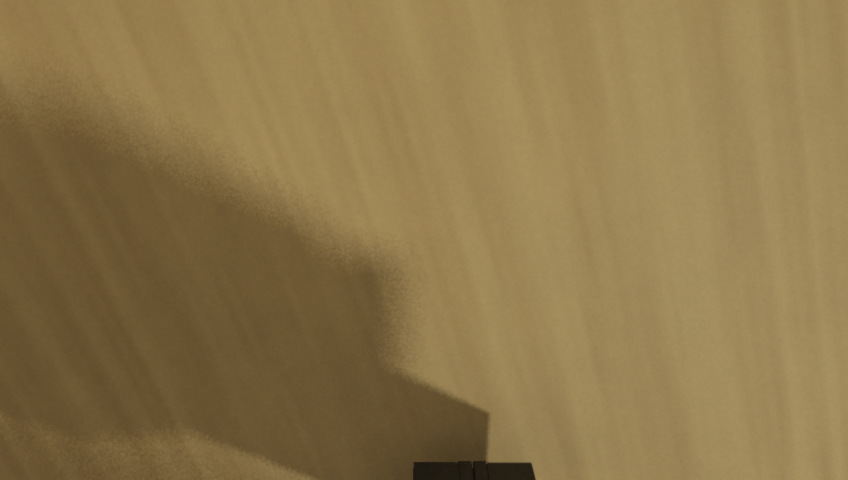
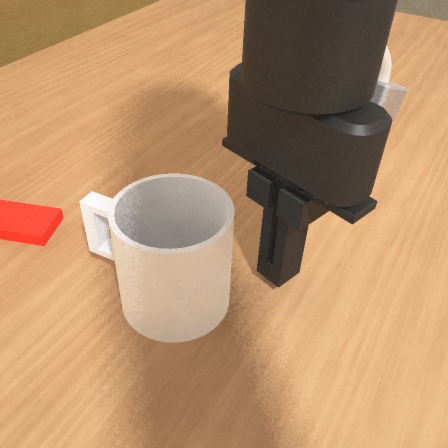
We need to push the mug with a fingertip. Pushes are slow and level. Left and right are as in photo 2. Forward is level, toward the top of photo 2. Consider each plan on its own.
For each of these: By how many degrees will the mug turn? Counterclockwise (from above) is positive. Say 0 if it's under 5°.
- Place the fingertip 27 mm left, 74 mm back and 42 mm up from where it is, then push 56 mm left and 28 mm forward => -27
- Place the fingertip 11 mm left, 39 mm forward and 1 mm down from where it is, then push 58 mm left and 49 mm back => 0
